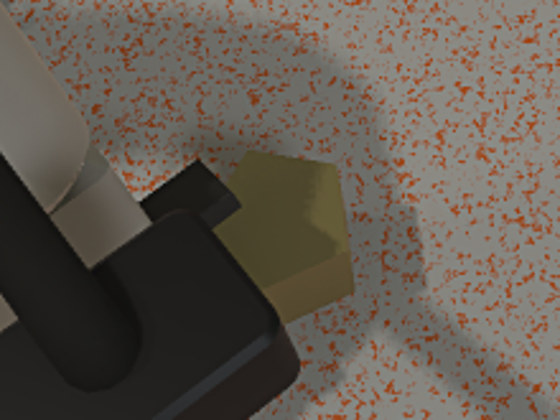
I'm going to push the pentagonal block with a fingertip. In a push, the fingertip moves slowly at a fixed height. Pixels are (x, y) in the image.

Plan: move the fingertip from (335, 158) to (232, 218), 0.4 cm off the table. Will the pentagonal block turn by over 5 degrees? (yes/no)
yes
